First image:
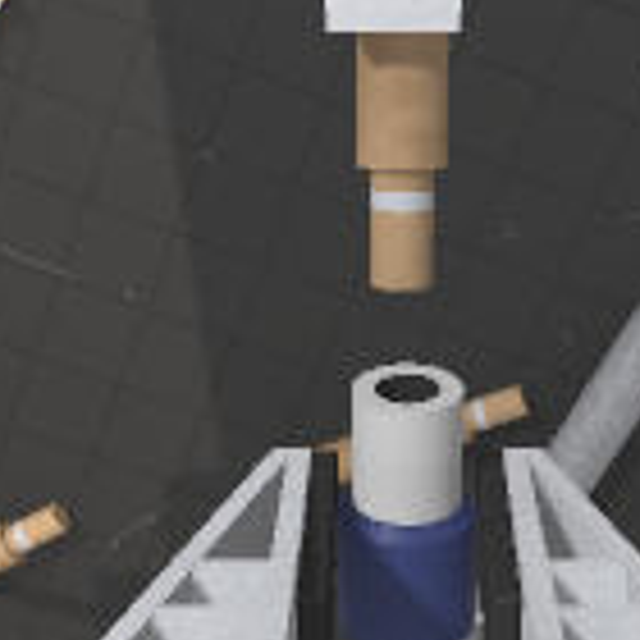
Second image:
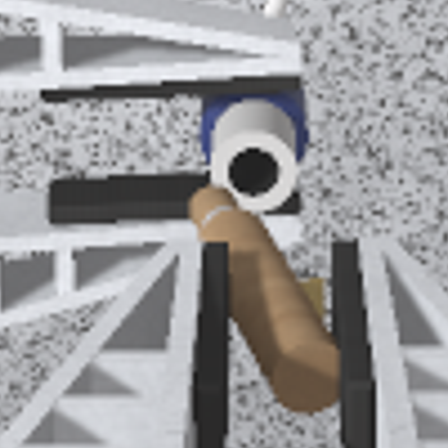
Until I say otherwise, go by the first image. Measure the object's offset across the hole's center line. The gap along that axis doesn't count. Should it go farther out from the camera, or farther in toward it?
Farther out from the camera, 4.2 mm.

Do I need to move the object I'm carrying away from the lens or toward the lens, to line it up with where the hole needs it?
I need to move it away from the lens.

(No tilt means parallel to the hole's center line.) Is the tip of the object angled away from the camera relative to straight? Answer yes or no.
no
